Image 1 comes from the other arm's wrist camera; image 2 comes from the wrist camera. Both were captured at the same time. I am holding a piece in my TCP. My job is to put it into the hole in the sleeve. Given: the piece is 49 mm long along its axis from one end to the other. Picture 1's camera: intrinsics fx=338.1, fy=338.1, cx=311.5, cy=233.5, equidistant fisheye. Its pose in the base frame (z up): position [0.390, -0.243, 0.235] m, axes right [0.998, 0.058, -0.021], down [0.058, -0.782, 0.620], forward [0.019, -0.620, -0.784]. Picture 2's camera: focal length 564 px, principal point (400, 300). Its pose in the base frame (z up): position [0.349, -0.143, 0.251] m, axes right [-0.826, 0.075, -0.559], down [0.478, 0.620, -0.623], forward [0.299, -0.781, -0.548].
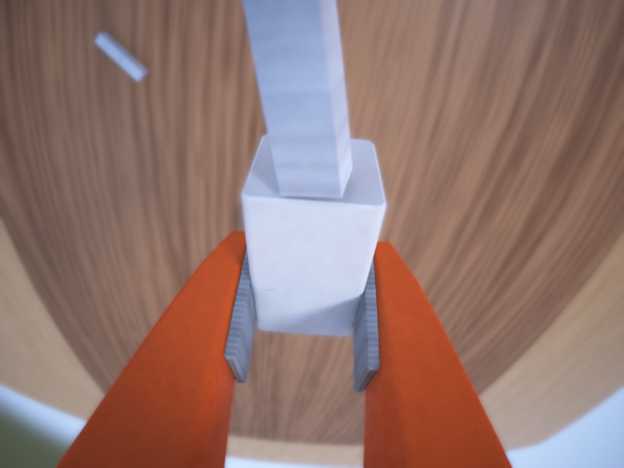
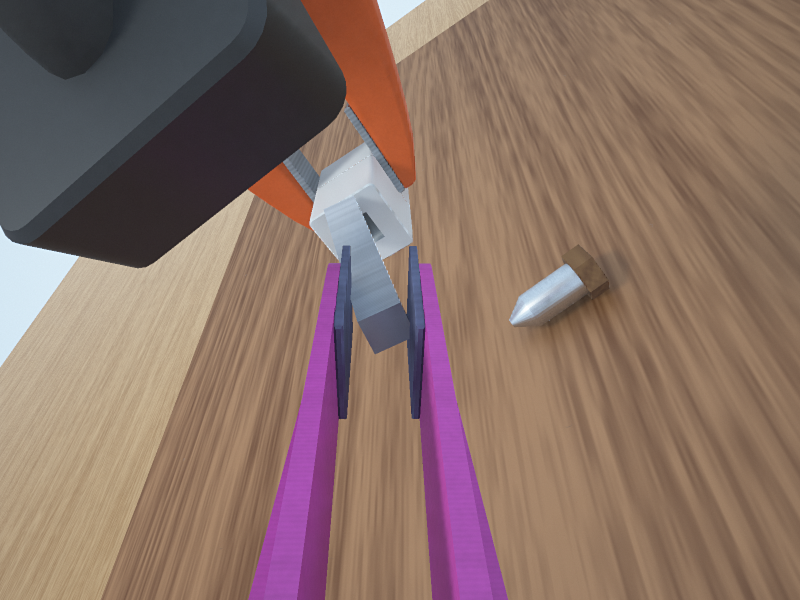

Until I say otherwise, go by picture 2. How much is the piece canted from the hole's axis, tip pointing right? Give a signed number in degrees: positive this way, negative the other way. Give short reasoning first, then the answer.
Tip at (345, 216)
30 mm back along its center line: (367, 275)
If it were straight, that would be at (337, 281)
The difference has a component of 29.1 px right
At about 4.92 px/mm, that's 29.1 / 4.92 = 5.9 mm
Its rear end leans asin(5.9 / 30) = 11° that way, so its tip points left
So: -11
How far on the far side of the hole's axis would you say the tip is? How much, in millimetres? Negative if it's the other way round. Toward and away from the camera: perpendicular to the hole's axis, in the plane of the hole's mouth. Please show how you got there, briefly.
Picture 2: tip at (345, 216), hole at (361, 232)
Picture 1: tip at (318, 181), hole at (316, 163)
Let g be the gap along the axis, d the offset away from picture 2's camera, and s the offset to the right in picture 2
s ≈ -4.5 mm
In picture 2 it looks -3.8 mm out along the axis: 0.46 g + 0.89 d + 0.03 s = -3.8
In picture 1 it looks -2.4 mm out along the axis: 0.86 g + 0.4 d + 0.33 s = -2.4
Solving: g = 1.1 mm, d = -4.7 mm
So: -4.7
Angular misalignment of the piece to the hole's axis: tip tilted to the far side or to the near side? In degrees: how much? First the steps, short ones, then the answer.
Tip at (345, 216)
30 mm back along its center line: (367, 275)
If it were straight, that would be at (337, 281)
The difference has a component of 6.9 px to the near side
At about 4.15 px/mm, that's 6.9 / 4.15 = 1.7 mm
Its rear end leans asin(1.7 / 30) = 3° that way, so its tip points to the far side
So: 3° to the far side
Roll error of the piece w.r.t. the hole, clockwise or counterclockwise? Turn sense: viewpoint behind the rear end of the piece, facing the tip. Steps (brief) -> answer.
Across its tip, its midline runs from (330, 222) to (360, 209)
Matched to the hole, that would run from (332, 225) to (358, 206)
So it's rolled about 12° clockwise
So: Clockwise
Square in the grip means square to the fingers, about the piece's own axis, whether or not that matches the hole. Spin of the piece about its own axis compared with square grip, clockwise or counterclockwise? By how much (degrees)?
22° counterclockwise
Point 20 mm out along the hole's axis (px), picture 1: (326, 33)
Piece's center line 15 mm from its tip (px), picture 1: (302, 72)
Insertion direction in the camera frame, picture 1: [-0.06, 0.73, 0.68]
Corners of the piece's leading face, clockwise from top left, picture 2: (323, 209), (353, 195), (366, 222), (337, 236)
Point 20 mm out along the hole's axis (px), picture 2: (359, 274)
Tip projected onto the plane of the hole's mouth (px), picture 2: (345, 214)
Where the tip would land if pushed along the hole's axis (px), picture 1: (317, 187)
